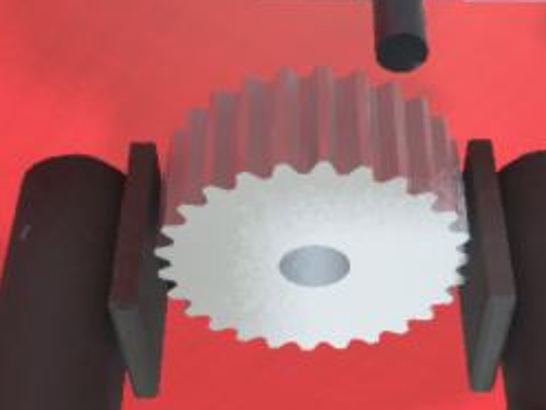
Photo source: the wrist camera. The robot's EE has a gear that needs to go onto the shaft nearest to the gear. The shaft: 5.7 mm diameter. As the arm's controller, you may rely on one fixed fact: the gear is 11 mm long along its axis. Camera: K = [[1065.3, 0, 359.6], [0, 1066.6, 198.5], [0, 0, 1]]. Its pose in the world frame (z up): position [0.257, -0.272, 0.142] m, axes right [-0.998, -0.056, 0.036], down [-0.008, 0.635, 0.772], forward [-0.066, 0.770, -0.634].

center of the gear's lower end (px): (313, 172)
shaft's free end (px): (402, 53)
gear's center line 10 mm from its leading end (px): (314, 254)
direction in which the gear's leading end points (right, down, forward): [-0.04, -0.77, 0.63]
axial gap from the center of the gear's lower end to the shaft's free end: 13 mm
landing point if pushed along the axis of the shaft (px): (312, 78)
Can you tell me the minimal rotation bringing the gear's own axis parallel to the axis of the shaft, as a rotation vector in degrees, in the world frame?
[0, 0, 0]
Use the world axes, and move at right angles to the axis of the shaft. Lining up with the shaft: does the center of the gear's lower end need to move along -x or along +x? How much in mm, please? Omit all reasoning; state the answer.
-x, 9 mm
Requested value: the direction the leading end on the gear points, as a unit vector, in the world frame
[0.00, 0.00, -1.00]
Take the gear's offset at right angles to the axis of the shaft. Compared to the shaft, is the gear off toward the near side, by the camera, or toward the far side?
Toward the far side, 3 mm.
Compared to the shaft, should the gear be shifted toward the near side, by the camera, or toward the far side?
Toward the near side, 3 mm.
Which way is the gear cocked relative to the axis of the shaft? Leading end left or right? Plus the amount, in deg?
0°
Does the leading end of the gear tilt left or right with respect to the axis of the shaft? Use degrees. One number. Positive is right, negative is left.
0
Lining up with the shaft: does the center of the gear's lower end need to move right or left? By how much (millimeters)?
right, 10 mm
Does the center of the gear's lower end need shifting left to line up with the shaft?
no
